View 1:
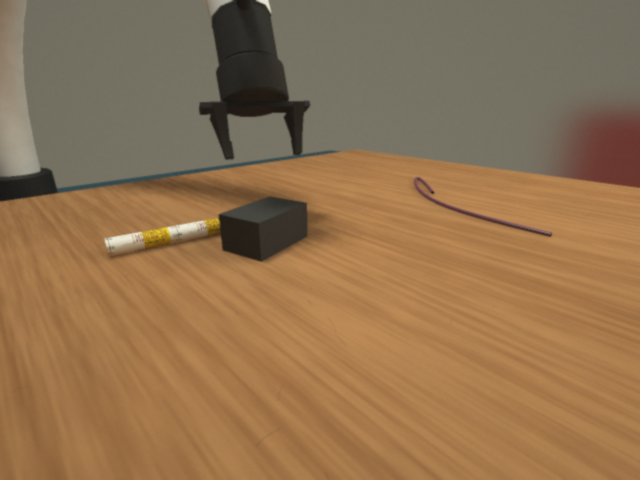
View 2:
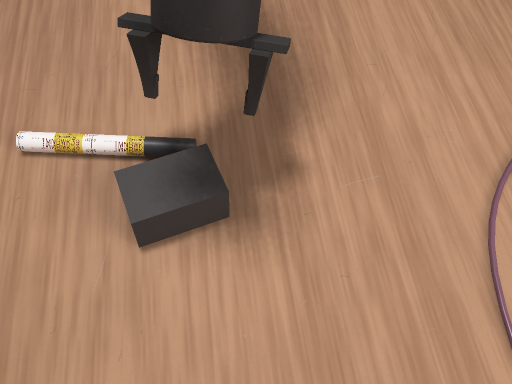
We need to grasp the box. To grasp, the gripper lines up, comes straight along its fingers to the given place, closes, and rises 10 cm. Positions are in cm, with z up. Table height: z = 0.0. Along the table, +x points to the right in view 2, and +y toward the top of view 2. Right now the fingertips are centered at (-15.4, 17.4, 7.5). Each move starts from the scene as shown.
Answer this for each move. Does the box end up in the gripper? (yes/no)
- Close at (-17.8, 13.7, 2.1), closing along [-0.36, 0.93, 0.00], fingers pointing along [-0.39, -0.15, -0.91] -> yes
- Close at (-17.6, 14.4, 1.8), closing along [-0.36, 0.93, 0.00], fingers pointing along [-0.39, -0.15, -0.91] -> yes
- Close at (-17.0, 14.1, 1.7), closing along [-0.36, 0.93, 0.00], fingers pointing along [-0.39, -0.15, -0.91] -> yes
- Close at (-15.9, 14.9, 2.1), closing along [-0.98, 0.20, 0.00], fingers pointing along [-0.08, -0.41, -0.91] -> no
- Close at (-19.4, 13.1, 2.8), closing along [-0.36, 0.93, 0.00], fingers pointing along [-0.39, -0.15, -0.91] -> yes
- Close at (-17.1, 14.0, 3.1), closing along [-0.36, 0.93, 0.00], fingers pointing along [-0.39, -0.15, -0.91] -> yes
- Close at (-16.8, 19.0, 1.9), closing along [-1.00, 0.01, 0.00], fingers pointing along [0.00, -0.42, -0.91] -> no
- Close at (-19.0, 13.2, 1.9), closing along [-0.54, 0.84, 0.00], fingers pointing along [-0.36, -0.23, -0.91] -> yes
